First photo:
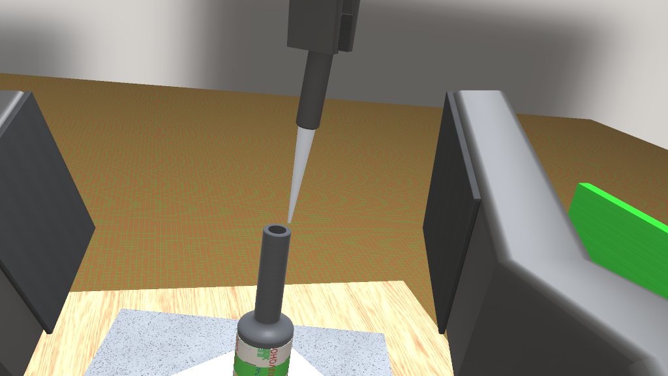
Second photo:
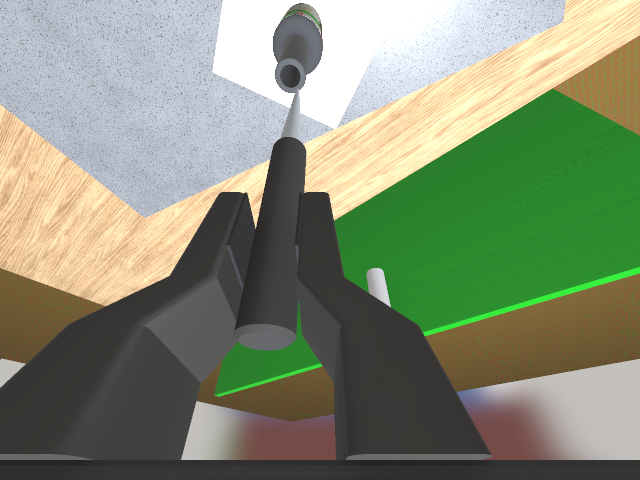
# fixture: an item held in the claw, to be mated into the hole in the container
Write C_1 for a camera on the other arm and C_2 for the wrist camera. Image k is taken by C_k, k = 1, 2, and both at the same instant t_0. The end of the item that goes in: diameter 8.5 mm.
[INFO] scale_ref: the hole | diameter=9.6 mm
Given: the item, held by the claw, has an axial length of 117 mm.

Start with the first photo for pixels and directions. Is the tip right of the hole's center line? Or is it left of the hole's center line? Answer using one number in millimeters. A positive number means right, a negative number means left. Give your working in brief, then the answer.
Tip at (289, 222), hole at (277, 229)
Gap along the axis ≈ 4.3 mm
Pushed straight in, it lands at (288, 229)
Its miss has a component of 10.8 px right
Scale that way ≈ 1.93 px/mm
Offset = 10.8 / 1.93 = 5.6 mm
=> 5.6
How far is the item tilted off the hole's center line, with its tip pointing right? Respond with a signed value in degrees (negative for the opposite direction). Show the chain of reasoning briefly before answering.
Tip at (289, 222)
50 mm back along its center line: (306, 131)
If it were straight, that would be at (300, 129)
The difference has a component of 5.7 px right
At about 2.07 px/mm, that's 5.7 / 2.07 = 2.8 mm
Its back end leans asin(2.8 / 50) = 3° that way, so its tip points left
=> -3
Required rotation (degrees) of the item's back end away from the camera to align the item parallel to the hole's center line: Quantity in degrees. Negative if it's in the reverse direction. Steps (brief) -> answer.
If it were straight, the item would be seen about 65° from end-on
It's seen about 63° from end-on
Its back end leans 65 - 63 = 2° closer to the camera, so its tip points farther from the camera
=> 2
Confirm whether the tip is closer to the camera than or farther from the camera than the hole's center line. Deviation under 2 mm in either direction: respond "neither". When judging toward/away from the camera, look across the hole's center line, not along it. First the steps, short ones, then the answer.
The first photo: tip at (289, 222), hole at (277, 229)
The second photo: tip at (297, 90), hole at (290, 76)
Let g be the gap along the axis, d the offset away from the first photo's camera, and s the offset to the right in the first photo
s ≈ 5.6 mm
In the first photo it looks 4.3 mm out along the axis: 0.9 g + 0.44 d = 4.3
In the second photo it looks 4.1 mm out along the axis: 0.27 g - 0.69 d + 0.67 s = 4.1
Solving: g = 4.2 mm, d = 1.1 mm
=> neither
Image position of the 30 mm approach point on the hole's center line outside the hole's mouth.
(283, 175)
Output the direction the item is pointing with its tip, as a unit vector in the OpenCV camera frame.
[-0.20, 0.90, 0.38]
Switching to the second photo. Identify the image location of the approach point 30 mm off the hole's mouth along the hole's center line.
(284, 99)
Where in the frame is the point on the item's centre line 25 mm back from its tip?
(294, 114)
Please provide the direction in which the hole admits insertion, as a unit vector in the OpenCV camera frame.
[0.00, -0.72, 0.69]
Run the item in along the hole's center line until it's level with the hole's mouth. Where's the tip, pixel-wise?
(298, 87)
